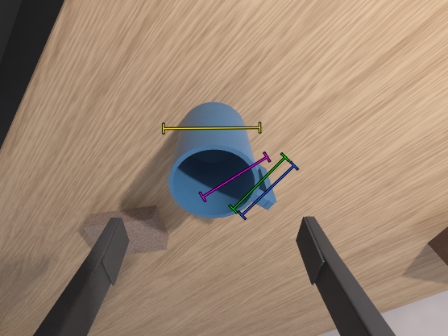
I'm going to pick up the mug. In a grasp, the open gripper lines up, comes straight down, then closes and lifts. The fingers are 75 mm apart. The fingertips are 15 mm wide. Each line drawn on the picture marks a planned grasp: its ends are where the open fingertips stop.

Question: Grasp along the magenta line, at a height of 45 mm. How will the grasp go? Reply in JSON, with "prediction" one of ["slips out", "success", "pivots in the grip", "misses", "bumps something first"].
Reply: {"prediction": "success"}
